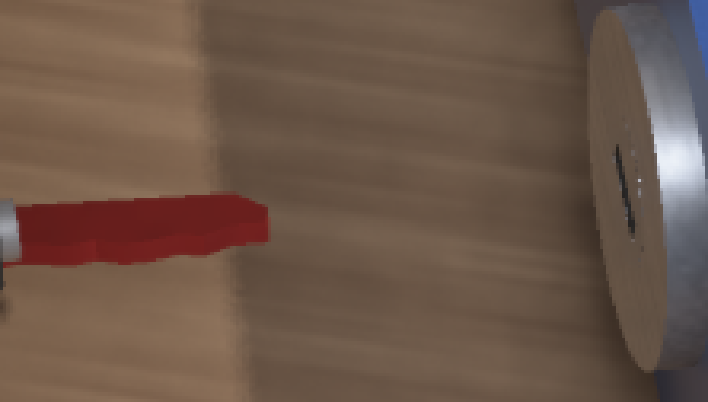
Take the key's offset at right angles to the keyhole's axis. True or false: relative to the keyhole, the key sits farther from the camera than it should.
False
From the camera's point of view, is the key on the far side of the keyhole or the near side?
The near side
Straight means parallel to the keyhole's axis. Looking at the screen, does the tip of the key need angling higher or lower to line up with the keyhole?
Higher
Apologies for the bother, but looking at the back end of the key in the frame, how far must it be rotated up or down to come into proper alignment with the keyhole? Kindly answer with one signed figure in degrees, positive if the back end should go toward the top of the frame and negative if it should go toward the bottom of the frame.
-3°
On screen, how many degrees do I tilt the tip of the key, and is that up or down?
3°, up
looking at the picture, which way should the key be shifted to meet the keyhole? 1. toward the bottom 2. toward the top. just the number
1
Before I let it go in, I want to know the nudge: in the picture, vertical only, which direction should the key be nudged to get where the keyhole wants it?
Down
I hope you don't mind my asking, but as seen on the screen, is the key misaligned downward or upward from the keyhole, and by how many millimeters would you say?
Upward, 0.7 mm
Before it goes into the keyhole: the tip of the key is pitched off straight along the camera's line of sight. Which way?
Toward the lens
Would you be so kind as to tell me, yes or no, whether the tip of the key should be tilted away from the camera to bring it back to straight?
Yes
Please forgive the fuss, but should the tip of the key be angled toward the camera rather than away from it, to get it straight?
No
